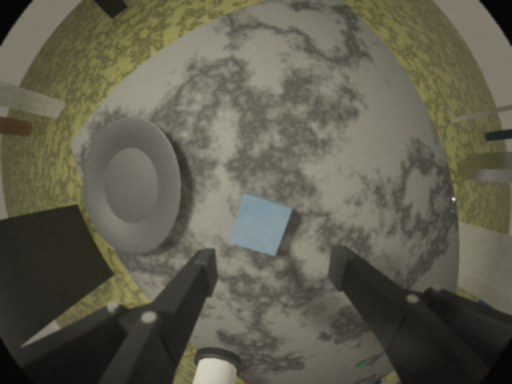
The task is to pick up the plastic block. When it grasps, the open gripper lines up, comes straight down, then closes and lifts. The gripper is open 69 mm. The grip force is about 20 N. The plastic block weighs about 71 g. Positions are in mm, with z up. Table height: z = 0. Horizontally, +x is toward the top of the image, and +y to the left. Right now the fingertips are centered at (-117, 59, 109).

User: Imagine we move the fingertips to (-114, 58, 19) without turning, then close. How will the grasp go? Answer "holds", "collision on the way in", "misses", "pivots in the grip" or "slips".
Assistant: collision on the way in

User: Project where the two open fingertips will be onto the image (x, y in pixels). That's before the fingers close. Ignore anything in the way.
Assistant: (235, 223) and (299, 222)

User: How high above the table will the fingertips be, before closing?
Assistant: 19 mm
